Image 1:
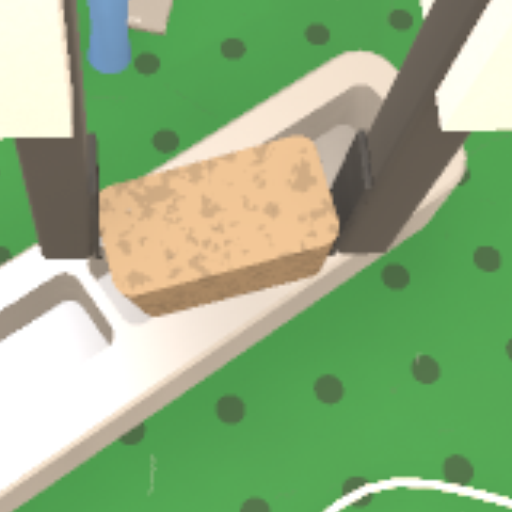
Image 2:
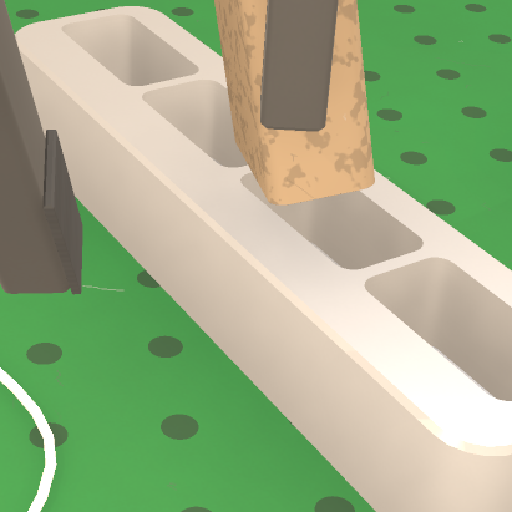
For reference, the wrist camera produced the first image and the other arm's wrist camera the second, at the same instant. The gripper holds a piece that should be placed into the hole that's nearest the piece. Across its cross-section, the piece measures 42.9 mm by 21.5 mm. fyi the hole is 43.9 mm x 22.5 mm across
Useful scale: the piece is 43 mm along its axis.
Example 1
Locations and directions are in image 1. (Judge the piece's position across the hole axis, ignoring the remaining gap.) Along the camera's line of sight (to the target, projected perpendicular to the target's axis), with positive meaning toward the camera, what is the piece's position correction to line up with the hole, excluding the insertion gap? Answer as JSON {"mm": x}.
{"mm": -6}
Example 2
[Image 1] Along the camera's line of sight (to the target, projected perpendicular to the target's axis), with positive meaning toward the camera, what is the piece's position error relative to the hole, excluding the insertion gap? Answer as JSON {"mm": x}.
{"mm": 6}
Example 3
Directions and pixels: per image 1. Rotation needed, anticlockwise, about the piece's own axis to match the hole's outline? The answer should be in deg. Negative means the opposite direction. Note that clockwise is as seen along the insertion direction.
21
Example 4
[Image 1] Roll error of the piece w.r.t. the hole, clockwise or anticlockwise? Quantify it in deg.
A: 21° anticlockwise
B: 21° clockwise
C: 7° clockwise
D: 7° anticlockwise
B
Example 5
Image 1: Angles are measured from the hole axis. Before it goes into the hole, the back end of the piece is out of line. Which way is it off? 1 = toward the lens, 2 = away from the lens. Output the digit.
1
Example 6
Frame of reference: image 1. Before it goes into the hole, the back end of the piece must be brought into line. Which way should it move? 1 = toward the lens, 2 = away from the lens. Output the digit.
2
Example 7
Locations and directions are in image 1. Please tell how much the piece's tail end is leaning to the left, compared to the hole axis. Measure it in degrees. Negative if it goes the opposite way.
5
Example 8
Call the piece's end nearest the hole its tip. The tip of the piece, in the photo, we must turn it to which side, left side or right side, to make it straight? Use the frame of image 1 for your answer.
left
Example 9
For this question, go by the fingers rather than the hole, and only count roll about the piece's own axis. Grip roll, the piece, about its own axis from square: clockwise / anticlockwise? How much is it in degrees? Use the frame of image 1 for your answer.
Anticlockwise, 13°
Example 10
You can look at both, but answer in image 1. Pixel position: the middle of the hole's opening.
[179, 247]
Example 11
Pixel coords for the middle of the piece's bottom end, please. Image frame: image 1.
[222, 251]
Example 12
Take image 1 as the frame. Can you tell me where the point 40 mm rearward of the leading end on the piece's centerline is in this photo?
[215, 218]
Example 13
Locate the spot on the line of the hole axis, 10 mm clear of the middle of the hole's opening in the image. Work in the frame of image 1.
[181, 232]
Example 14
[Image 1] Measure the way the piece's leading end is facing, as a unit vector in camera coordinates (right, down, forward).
[0.13, 0.18, 0.97]
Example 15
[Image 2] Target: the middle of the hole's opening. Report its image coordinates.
[329, 210]
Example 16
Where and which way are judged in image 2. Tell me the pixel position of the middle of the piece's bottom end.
[300, 160]
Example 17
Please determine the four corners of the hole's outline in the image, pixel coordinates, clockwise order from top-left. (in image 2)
[233, 177], [313, 155], [431, 245], [346, 273]
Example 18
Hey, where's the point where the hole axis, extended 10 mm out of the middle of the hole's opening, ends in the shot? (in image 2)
[333, 171]
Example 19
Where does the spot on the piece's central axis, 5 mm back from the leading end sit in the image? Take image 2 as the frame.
[298, 137]
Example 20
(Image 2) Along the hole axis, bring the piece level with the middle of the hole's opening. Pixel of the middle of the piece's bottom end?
[294, 229]
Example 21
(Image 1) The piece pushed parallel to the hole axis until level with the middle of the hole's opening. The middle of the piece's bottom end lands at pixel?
[216, 276]
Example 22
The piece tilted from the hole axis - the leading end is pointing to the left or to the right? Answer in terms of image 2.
Right
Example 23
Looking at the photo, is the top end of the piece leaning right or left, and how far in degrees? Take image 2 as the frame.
Left, 12°
